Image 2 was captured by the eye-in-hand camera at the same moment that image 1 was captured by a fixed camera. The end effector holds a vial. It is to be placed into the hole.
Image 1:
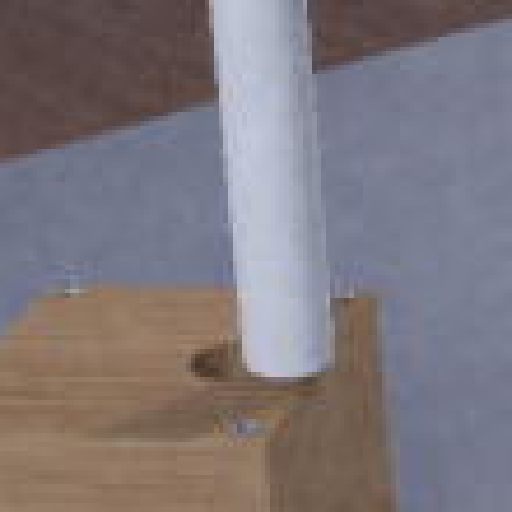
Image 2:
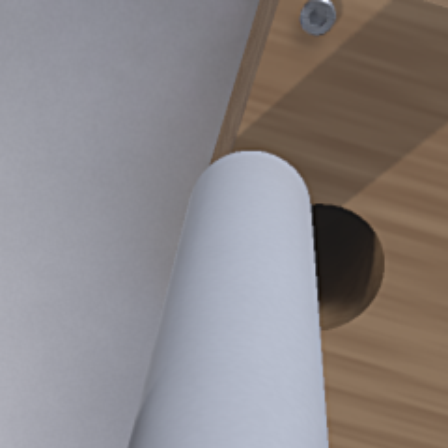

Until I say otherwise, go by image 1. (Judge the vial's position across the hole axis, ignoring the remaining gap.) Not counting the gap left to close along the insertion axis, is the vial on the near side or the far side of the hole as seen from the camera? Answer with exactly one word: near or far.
near
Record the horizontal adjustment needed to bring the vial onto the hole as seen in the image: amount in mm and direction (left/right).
10 mm left
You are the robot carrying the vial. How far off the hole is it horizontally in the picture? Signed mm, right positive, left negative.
+10 mm
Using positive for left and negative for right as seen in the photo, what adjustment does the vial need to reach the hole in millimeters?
+10 mm
